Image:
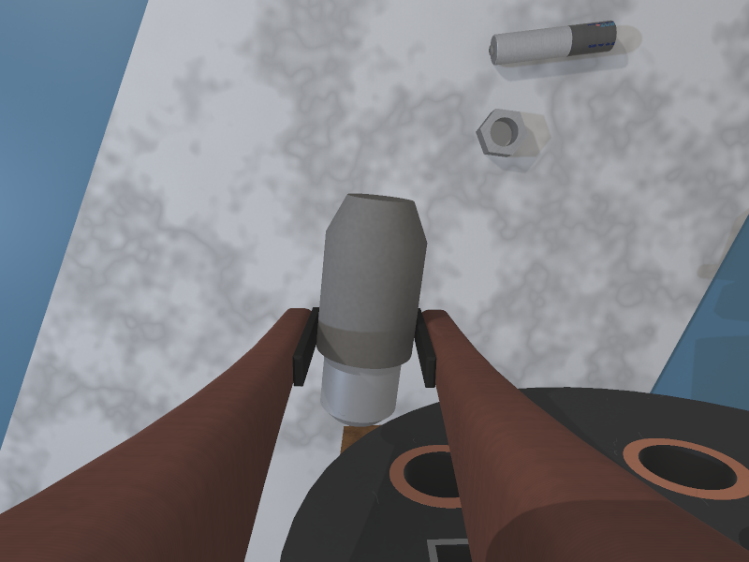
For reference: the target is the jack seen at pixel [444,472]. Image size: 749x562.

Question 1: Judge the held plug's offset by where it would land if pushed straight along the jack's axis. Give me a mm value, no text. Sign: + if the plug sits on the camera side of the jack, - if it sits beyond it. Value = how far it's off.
-6.3
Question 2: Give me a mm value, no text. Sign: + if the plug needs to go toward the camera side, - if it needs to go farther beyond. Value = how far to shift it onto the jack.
6.3
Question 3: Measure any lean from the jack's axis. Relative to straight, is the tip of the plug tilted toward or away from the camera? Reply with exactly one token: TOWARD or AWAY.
AWAY
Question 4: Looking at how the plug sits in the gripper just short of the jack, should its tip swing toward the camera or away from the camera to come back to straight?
Its tip should swing 5.1° toward the camera.
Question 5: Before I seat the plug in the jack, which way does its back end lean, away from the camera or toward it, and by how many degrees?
Toward the camera, by 5.1 degrees.
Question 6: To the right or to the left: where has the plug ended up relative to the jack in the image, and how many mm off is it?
To the left, 16.8 mm
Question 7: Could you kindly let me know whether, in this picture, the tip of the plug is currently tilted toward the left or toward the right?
The tip is tilted toward the left.
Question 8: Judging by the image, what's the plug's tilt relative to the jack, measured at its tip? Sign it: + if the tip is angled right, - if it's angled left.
-8.3°
